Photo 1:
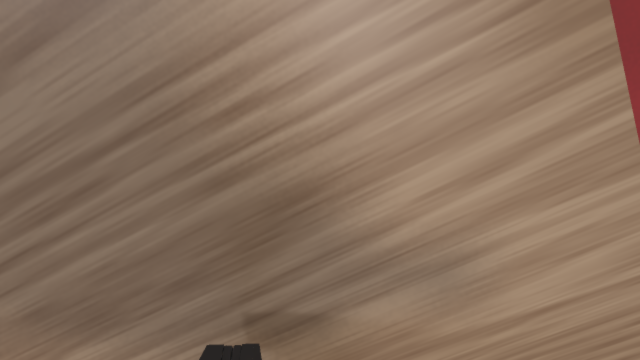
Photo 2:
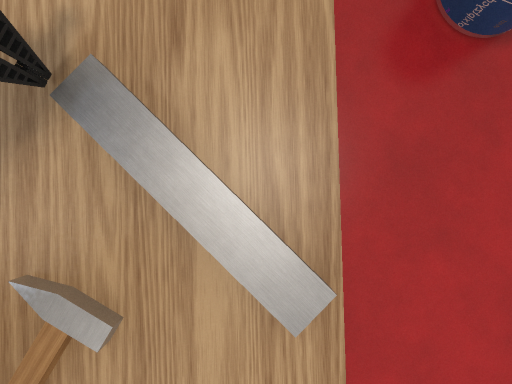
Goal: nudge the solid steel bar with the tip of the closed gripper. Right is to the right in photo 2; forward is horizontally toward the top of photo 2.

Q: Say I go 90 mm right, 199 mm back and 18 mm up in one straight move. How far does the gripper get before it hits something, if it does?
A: About 16 mm
